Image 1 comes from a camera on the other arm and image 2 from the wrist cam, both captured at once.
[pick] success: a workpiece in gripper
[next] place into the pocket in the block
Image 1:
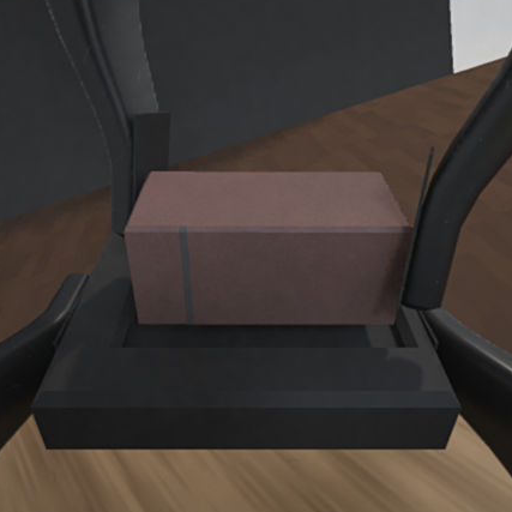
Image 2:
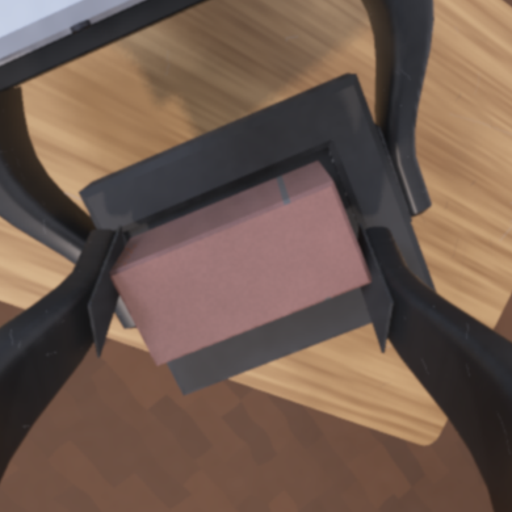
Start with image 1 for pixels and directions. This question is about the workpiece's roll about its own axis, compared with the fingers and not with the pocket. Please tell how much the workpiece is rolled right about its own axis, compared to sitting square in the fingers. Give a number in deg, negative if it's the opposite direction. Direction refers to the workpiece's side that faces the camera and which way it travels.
22.8
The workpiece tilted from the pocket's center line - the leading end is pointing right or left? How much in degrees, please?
left, 0.2°
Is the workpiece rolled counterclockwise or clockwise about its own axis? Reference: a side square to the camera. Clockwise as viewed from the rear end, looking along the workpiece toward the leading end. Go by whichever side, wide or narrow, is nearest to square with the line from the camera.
counterclockwise
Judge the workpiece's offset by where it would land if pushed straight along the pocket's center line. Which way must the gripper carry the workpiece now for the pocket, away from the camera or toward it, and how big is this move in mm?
Away from the camera, 2.7 mm.
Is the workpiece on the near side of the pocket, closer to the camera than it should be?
Yes
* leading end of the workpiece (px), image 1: (264, 289)
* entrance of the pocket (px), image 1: (261, 291)
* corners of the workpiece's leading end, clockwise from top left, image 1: (161, 259), (364, 259), (387, 324), (144, 324)
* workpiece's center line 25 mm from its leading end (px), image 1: (267, 198)
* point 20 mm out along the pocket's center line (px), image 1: (263, 224)
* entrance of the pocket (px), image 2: (247, 245)
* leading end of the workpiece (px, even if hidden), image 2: (241, 241)
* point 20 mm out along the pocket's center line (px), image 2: (247, 272)
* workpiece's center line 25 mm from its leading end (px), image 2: (241, 277)
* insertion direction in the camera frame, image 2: [-0.02, -0.22, 0.97]
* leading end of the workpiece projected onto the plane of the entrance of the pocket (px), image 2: (241, 237)
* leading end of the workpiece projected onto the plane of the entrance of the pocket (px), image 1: (263, 298)
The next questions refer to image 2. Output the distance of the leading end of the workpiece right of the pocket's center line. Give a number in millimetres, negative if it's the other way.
-1.5
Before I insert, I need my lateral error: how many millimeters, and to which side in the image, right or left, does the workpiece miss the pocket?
1.5 mm, left
